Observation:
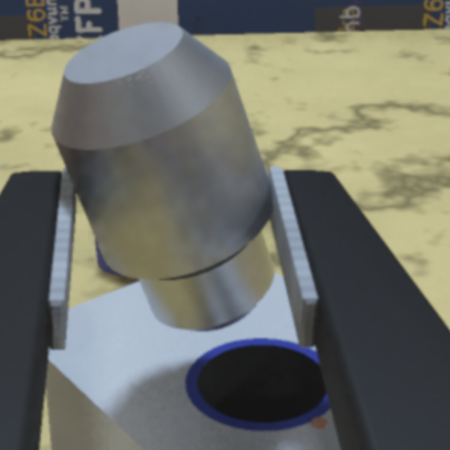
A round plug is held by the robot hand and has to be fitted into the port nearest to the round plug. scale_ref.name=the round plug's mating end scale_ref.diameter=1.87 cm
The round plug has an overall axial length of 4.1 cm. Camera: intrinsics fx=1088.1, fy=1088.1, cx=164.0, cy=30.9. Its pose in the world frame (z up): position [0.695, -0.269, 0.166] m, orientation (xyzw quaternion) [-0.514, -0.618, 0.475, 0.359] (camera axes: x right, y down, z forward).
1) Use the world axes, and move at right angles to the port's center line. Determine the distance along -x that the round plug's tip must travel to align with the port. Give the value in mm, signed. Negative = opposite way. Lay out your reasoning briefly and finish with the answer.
Move right ≈ 6.1 mm, along [-0.17, 0.99, 0.00]
Move to the far side ≈ -2.4 mm, along [-0.99, -0.17, 0.00]
x: 6.1 × -0.17 + -2.4 × -0.99 = 1.3 mm
So: -1.3

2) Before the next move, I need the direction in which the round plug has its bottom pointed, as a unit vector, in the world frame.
[-0.14, 0.25, -0.96]

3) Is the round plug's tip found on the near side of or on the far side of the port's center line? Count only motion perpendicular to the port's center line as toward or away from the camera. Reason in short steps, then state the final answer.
Bottom at (217, 301), port at (262, 381)
Gap along the axis ≈ 11.8 mm
Pushed straight in, it lands at (220, 372)
Its miss has a component of 10.0 px to the far side
Scale that way ≈ 4.09 px/mm
Offset = 10.0 / 4.09 = 2.4 mm
So: Far side

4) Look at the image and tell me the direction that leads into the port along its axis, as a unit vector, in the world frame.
[0.00, 0.00, -1.00]

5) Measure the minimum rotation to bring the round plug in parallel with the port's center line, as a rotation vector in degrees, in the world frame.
[-15, -8, 0]

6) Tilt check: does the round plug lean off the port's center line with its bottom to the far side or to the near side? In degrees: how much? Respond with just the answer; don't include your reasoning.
Far side, 5 degrees

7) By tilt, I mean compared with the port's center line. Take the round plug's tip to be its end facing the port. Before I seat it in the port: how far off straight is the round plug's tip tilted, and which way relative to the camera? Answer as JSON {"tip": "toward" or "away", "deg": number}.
{"tip": "away", "deg": 5}

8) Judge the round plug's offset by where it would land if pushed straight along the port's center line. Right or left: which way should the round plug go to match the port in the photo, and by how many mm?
Right, 6.1 mm

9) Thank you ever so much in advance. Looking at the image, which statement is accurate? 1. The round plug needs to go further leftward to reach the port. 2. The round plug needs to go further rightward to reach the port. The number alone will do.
2

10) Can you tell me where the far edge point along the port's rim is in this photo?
(260, 344)

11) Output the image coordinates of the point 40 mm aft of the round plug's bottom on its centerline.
(125, 58)

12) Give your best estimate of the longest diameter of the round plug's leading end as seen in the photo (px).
90 px

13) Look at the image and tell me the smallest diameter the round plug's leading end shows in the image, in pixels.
53 px

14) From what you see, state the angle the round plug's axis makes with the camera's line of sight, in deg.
56 degrees

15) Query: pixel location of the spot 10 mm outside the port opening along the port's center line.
(260, 320)

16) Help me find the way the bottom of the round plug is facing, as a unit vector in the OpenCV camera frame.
[0.32, 0.88, 0.35]

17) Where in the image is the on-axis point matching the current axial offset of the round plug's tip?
(260, 309)
